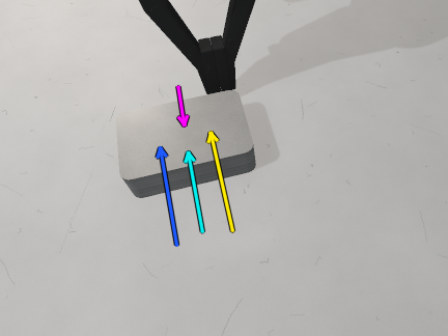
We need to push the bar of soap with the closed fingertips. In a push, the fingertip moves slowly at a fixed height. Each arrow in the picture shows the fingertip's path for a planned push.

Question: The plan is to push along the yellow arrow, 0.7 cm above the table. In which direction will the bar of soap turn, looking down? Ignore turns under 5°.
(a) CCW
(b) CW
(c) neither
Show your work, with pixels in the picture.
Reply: The push goes from [232, 230] to [210, 132].
In the picture, it goes mostly up.
The center of mass is at [187, 142]. Projected to the push's height, it's at [188, 146].
The push's line passes right of the center of mass.
Pushing up, right of the center of mass, turns it counterclockwise.
Answer: a
